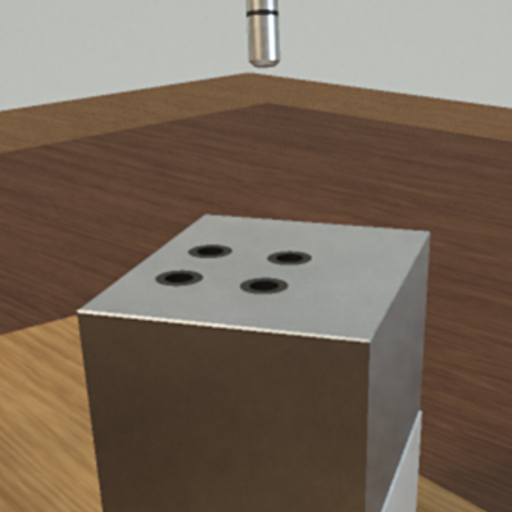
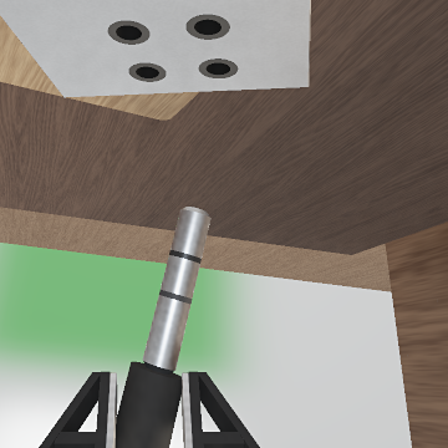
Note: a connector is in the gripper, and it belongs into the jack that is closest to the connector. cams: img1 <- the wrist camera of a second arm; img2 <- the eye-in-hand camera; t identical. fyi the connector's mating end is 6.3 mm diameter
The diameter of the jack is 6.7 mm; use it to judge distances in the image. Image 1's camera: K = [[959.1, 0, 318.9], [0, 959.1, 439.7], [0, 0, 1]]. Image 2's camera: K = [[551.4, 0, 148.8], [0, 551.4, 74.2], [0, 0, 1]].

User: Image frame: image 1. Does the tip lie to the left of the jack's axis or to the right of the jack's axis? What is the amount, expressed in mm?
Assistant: right, 1.3 mm

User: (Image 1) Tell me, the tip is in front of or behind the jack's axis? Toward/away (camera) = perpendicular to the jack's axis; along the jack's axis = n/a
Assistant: behind

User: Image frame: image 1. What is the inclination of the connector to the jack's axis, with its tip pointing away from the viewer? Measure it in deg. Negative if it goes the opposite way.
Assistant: -14
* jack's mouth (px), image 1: [264, 285]
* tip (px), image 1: [264, 66]
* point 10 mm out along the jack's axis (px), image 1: [262, 241]
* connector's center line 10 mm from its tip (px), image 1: [262, 12]
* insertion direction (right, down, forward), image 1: [0.00, 0.88, 0.48]
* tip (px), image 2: [196, 209]
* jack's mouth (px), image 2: [207, 27]
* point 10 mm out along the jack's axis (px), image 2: [206, 62]
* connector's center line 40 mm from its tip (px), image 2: [142, 431]
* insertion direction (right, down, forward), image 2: [0.08, -0.87, 0.49]
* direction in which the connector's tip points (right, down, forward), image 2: [0.27, -0.90, 0.35]
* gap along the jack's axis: 45.5 mm
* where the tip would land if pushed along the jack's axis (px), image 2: [203, 25]
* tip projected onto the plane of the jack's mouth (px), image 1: [270, 284]
